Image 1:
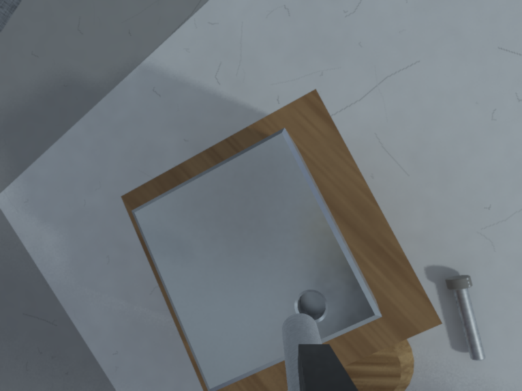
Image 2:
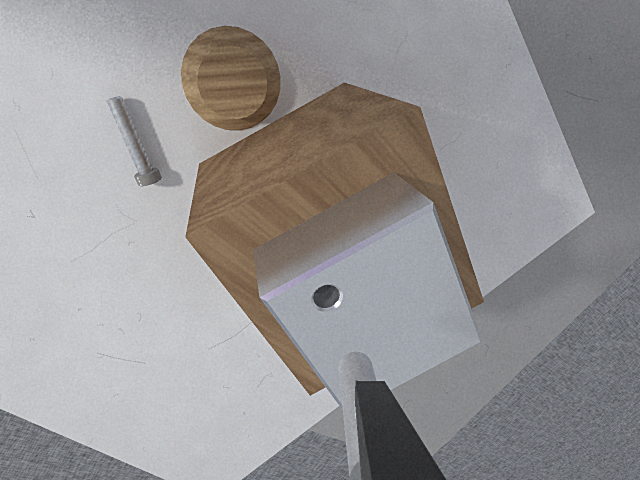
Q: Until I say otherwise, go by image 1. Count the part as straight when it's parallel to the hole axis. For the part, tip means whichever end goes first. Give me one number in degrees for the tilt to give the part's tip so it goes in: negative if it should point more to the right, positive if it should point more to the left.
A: -12°

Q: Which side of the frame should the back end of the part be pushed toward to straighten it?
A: Left

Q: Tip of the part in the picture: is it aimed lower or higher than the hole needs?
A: higher
